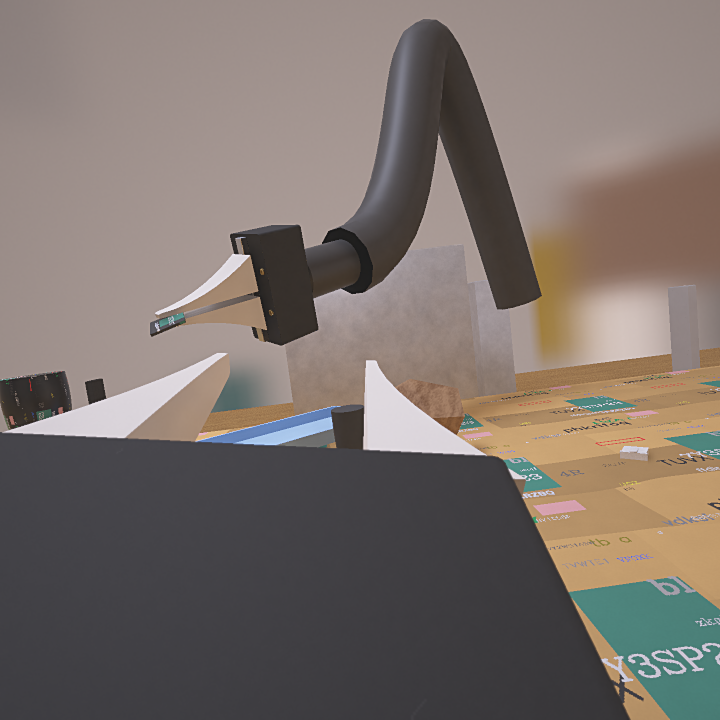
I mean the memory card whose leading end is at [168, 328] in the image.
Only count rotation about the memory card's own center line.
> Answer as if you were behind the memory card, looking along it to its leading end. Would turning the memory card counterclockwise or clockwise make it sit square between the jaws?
counterclockwise
